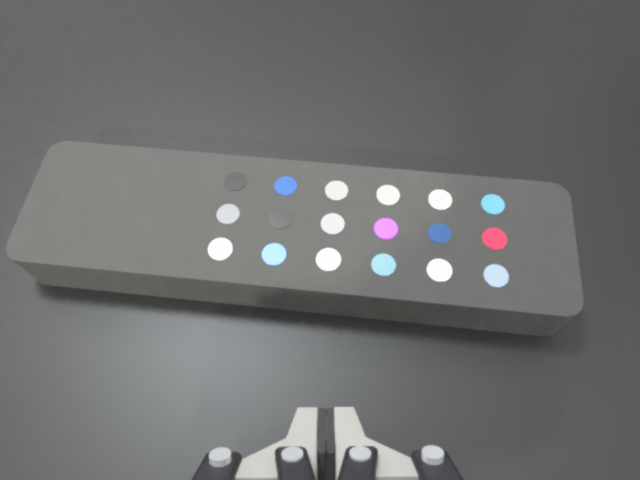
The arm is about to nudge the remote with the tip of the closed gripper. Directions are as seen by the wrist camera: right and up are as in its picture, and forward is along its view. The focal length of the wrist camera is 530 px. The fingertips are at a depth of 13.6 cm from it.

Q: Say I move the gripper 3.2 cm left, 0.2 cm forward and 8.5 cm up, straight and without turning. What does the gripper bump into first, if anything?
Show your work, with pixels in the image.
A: Path of the gripper's tip: (326, 436) to (204, 106)
Height above the table: 1.4 cm to 5.2 cm
Nothing is in the way.
Answer: Nothing
